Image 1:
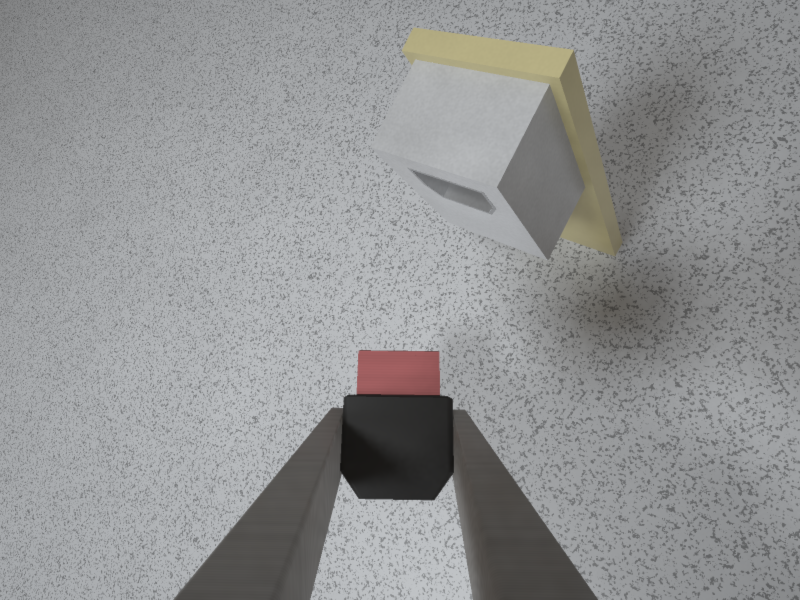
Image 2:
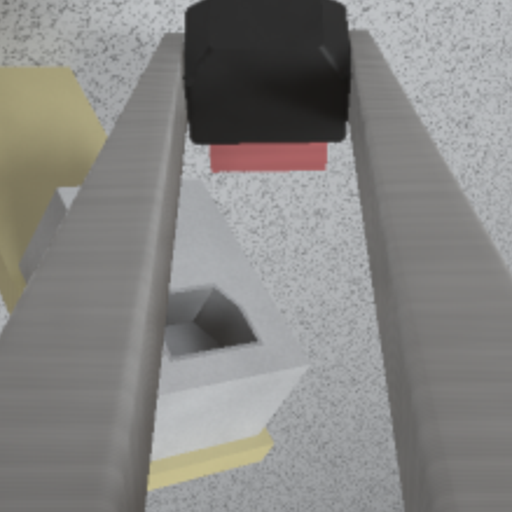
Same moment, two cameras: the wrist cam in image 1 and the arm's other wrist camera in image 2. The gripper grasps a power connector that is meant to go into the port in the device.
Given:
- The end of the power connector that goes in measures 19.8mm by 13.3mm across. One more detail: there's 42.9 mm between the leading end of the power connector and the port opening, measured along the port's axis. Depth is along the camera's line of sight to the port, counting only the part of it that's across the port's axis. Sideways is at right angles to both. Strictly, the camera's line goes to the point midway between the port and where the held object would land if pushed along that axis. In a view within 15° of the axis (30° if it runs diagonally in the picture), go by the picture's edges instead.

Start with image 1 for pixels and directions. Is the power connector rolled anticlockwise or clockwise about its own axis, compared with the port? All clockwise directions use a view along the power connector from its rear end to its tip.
Clockwise

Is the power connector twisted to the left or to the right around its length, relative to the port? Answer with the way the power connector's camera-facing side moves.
Right

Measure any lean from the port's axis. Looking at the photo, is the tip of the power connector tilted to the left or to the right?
To the left.

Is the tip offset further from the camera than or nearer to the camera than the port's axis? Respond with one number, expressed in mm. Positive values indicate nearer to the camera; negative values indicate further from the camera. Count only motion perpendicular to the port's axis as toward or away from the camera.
-4

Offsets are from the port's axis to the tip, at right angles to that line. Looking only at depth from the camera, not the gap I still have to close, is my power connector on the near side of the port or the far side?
It's on the far side.

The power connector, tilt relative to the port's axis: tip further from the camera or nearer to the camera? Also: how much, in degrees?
20 deg further

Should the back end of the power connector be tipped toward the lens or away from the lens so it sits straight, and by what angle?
Away from the lens, 20°

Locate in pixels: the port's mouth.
(455, 193)

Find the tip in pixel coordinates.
(399, 356)

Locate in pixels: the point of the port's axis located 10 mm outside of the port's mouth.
(437, 229)

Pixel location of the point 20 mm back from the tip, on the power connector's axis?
(397, 436)

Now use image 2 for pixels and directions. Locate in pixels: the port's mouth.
(200, 319)

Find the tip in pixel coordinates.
(268, 139)

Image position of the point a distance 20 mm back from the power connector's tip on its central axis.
(267, 73)

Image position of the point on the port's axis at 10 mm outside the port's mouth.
(221, 286)

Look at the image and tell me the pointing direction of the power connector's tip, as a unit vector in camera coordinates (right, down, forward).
[0.01, 0.59, 0.81]

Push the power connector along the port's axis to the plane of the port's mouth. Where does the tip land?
(172, 295)

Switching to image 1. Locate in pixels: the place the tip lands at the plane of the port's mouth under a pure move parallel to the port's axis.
(475, 207)

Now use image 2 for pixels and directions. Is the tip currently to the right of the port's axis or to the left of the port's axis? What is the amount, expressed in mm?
7 mm left

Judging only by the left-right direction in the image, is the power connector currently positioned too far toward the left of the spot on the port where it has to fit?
Yes
